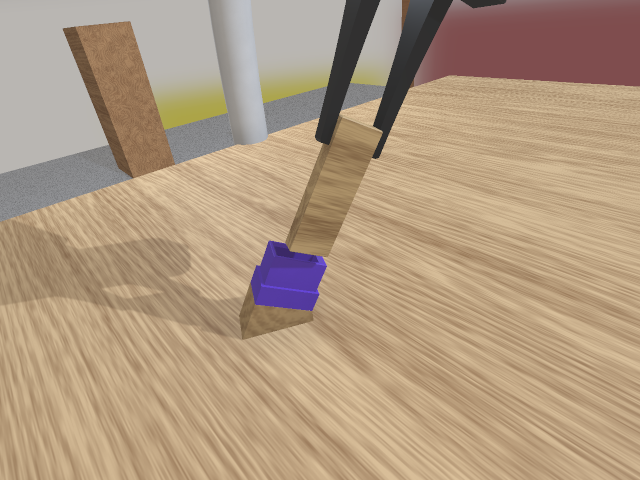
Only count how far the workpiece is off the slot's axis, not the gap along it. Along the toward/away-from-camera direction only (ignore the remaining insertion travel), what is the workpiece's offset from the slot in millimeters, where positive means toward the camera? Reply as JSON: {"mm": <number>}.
{"mm": 8.9}
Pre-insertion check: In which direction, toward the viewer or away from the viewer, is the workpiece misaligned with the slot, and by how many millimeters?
Toward the viewer, 8.9 mm
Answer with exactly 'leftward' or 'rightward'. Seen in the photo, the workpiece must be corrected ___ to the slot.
leftward
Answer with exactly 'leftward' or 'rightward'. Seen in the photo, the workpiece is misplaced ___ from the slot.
rightward
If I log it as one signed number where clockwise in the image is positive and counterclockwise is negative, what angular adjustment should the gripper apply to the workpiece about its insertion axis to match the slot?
5°
